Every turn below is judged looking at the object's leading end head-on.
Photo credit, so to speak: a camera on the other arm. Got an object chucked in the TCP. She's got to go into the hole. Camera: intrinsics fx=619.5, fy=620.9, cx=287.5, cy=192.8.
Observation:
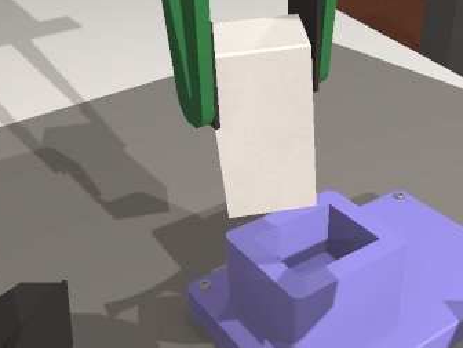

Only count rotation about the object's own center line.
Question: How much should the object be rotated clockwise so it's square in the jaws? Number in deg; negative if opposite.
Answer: 28

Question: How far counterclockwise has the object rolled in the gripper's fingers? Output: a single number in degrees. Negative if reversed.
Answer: 28

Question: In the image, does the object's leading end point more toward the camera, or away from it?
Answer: Away
